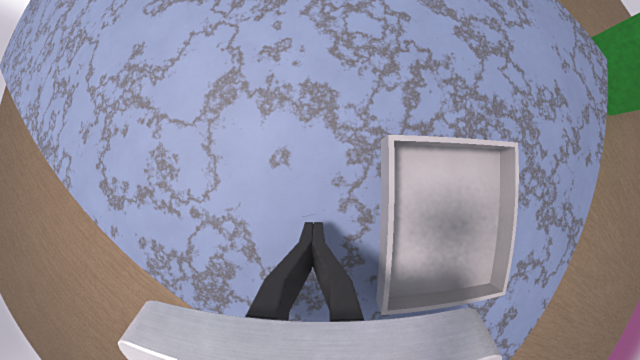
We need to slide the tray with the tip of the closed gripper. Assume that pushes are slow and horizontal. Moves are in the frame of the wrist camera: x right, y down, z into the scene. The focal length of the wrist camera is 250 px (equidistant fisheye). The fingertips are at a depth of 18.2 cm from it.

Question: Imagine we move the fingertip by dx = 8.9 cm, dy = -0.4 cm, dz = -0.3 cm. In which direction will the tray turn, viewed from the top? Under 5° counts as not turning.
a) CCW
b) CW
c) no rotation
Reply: c
